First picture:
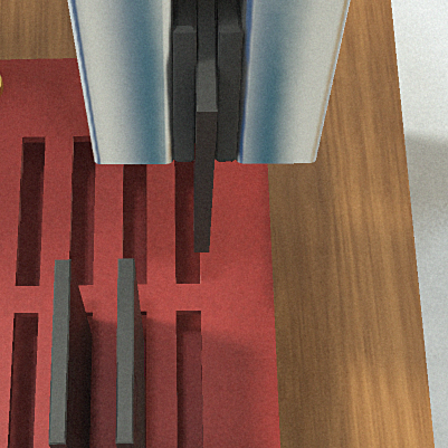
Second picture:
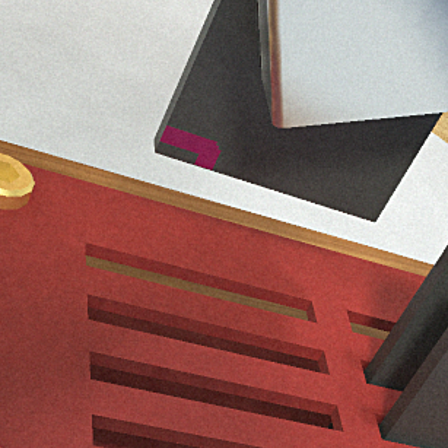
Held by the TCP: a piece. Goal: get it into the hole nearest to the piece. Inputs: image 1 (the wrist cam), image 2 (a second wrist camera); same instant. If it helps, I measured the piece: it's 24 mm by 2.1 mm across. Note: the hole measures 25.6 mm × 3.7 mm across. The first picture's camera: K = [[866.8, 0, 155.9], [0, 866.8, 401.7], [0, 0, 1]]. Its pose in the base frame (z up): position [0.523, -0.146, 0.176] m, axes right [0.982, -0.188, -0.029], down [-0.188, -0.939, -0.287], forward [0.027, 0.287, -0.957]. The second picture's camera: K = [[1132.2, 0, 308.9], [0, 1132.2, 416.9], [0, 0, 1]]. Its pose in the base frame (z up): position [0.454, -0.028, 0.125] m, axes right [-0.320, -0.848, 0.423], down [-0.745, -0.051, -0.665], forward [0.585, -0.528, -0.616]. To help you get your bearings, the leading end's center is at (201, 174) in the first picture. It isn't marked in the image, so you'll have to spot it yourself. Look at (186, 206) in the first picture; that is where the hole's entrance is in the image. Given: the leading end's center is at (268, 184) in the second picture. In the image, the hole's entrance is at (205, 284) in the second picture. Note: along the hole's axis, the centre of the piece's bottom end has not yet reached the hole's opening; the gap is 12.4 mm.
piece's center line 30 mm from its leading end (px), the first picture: (205, 22)
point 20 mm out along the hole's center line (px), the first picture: (187, 129)
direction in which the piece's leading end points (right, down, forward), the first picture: [0.03, 0.28, 0.96]
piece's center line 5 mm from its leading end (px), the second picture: (289, 143)
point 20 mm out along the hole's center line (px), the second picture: (283, 125)
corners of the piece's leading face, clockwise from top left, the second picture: (152, 141), (371, 211), (374, 223), (154, 153)
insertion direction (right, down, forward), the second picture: [-0.42, 0.66, 0.62]
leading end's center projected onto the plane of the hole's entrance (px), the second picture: (220, 277)
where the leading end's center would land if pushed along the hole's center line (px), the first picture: (199, 218)
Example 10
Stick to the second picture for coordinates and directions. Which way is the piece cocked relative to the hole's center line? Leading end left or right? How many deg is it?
left, 1°
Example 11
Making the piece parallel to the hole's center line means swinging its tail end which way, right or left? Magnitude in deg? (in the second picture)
left, 1°
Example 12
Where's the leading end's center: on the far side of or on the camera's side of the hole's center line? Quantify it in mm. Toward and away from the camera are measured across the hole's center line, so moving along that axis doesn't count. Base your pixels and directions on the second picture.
far side, 2.5 mm
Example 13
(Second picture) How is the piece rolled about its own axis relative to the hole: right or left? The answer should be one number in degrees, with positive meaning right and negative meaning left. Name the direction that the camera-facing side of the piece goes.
-1
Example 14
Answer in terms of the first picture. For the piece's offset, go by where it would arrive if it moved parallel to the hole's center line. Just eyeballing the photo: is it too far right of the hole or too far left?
It's too far right.
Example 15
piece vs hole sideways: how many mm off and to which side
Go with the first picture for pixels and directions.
1.9 mm, right
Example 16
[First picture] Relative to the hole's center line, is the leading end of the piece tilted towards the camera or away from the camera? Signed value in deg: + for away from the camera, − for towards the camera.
1
